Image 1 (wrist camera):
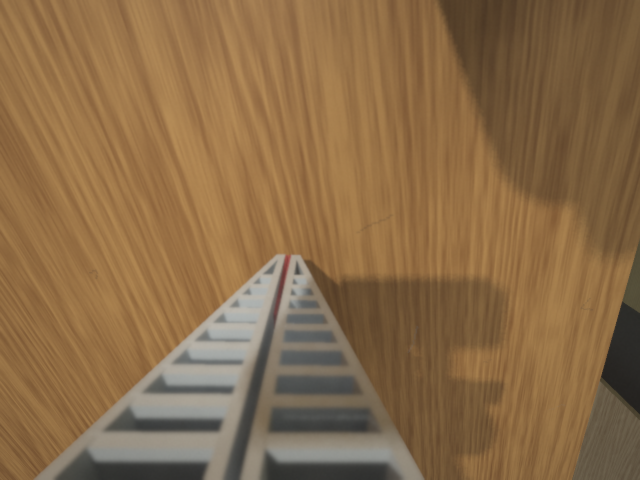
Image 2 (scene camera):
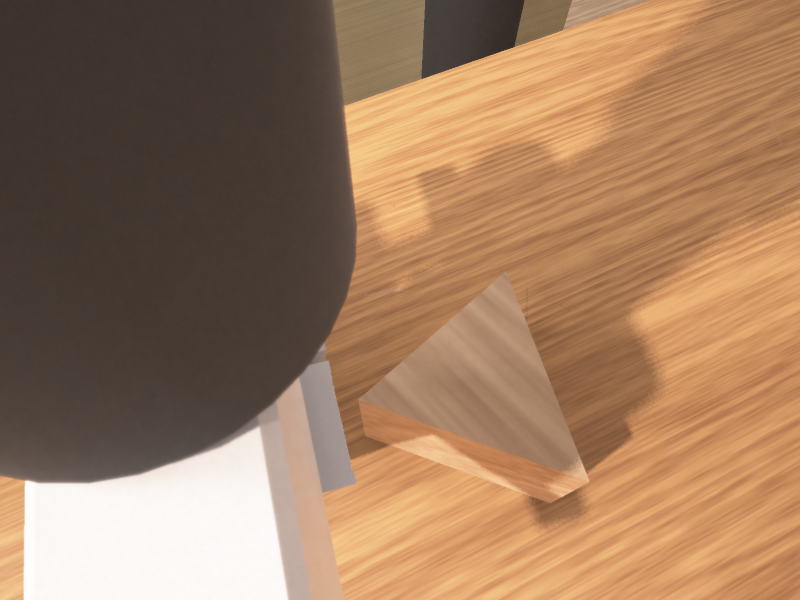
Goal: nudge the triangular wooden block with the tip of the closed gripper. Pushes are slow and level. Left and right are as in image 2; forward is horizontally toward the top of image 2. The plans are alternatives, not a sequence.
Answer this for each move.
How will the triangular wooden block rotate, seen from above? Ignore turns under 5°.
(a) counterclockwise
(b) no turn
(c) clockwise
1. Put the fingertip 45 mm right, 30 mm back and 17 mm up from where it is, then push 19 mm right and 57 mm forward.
a
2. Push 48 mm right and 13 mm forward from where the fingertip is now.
c
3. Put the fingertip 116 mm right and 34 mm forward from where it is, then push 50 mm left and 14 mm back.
b
